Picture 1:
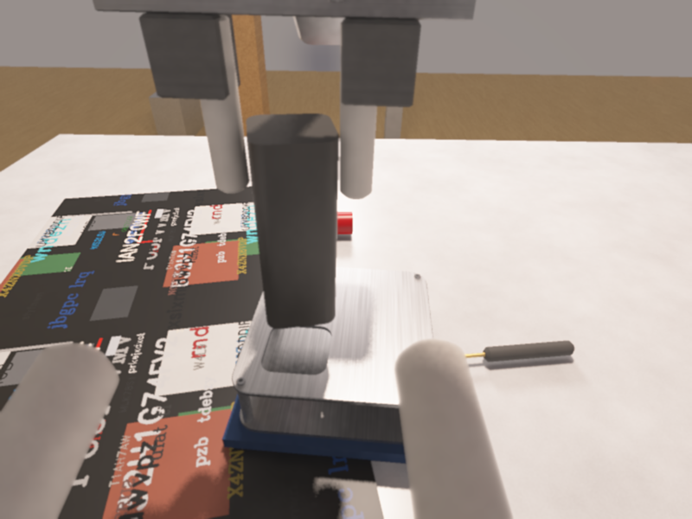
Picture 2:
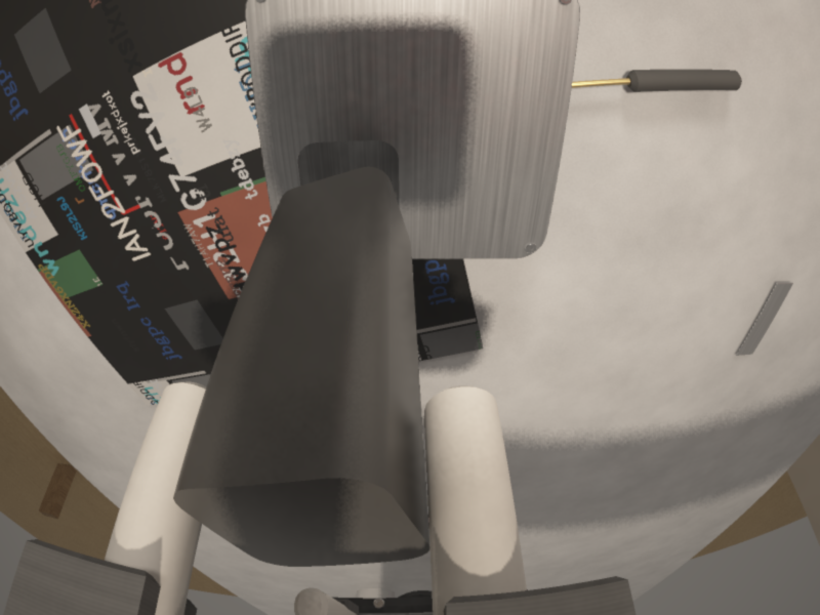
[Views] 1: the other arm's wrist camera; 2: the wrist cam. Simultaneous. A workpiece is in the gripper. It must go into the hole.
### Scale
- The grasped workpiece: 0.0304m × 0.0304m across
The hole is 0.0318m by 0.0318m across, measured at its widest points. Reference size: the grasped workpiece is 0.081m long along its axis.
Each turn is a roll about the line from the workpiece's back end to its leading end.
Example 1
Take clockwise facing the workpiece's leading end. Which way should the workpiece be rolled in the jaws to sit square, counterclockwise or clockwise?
counterclockwise
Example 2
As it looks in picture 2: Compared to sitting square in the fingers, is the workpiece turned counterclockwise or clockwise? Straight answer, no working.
counterclockwise
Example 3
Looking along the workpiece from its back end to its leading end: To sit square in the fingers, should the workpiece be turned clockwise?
yes
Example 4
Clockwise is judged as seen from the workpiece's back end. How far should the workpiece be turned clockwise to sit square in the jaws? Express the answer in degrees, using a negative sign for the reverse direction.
15.4
